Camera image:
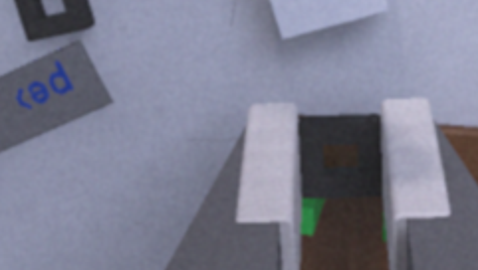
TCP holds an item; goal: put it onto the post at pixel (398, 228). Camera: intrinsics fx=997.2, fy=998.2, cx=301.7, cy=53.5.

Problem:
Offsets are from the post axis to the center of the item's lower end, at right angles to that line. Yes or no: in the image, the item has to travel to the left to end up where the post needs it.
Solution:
No
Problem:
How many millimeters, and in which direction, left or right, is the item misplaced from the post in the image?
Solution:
14.9 mm, left
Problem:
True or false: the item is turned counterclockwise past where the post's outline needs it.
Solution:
True
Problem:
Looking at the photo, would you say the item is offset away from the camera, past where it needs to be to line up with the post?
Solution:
No
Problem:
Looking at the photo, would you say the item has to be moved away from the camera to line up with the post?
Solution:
Yes
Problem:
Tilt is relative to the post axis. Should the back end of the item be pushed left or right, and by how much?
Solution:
Left, 8°
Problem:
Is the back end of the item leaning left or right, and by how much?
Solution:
Right, 8°
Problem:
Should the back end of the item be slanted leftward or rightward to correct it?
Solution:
It should be slanted leftward.
